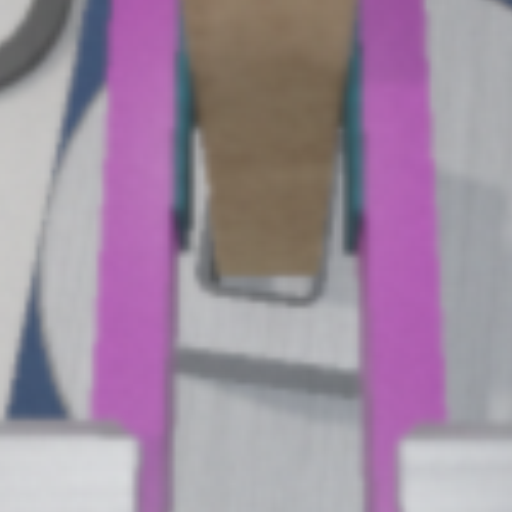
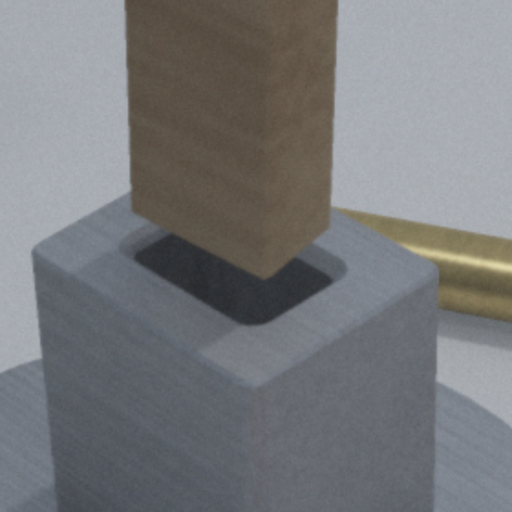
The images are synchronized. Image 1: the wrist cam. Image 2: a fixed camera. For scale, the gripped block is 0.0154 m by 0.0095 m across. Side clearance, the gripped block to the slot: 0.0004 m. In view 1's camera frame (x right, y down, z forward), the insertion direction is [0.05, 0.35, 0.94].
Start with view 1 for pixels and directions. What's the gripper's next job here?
Swing the gripped block's rear end 2.4° left and 4.5° down in the image, pivoting on its bottom. Twist it 7.8° clockwise, as seen from its rear end. Then guide it straight in.

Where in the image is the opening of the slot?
(269, 206)

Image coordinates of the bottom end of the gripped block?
(268, 199)

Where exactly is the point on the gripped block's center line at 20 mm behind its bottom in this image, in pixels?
(268, 129)

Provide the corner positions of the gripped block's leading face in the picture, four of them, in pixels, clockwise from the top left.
(228, 131), (308, 132), (310, 270), (226, 270)

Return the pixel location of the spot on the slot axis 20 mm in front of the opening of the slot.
(260, 157)

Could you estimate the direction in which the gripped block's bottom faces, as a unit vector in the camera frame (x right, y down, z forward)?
[0.01, 0.42, 0.91]

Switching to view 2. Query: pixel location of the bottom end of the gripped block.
(230, 225)

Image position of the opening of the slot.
(231, 257)

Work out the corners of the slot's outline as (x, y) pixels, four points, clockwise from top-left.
(127, 245), (211, 197), (337, 268), (253, 320)

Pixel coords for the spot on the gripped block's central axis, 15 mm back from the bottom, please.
(230, 86)

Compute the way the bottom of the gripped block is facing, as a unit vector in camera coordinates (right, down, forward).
[0.06, 0.69, 0.72]

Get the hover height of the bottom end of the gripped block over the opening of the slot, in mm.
3

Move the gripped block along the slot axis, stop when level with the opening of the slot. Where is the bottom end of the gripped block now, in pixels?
(231, 257)

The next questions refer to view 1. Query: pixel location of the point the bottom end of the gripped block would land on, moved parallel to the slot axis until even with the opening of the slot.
(269, 206)
